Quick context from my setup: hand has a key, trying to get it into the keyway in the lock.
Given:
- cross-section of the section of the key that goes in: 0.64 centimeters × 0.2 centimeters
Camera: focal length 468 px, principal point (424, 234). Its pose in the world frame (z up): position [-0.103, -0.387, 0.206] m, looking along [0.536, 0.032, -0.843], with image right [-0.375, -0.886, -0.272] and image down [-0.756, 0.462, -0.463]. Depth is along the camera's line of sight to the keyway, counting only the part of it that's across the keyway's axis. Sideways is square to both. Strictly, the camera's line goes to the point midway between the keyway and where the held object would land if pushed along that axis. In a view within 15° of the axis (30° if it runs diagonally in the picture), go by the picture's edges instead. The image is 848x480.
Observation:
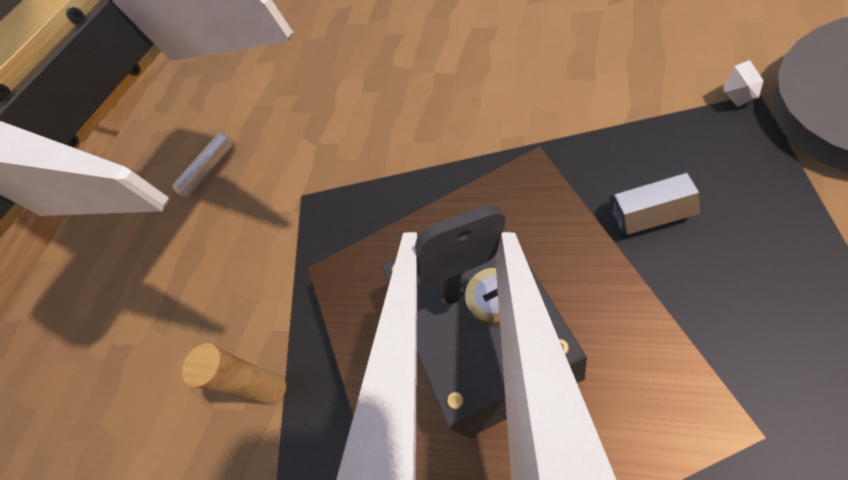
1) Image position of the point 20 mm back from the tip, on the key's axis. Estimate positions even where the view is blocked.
(457, 267)

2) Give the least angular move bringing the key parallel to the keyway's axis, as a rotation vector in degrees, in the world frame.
[-17, 1, 0]

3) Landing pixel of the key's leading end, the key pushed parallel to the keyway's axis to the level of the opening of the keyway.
(456, 305)

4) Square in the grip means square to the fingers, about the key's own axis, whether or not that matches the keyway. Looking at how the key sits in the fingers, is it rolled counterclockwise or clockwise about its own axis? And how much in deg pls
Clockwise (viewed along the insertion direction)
24° counterclockwise

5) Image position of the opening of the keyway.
(493, 294)

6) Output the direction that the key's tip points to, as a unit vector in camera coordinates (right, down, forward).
[0.00, 0.57, 0.82]

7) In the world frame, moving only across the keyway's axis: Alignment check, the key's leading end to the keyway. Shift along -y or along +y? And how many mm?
12.0 mm -y

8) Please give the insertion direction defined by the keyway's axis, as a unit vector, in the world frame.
[0.00, 0.00, -1.00]

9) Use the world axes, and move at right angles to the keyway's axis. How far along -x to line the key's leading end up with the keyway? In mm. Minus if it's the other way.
2.2

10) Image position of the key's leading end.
(453, 300)

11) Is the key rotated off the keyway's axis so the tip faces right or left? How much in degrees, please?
17° left

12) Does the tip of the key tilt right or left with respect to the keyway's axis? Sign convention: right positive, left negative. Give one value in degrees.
-17

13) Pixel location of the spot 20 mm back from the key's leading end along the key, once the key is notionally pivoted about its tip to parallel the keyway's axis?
(437, 275)

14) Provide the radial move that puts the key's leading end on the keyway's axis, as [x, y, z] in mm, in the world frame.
[-2.2, -12.0, 0.0]

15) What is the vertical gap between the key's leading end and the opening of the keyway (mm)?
4.7
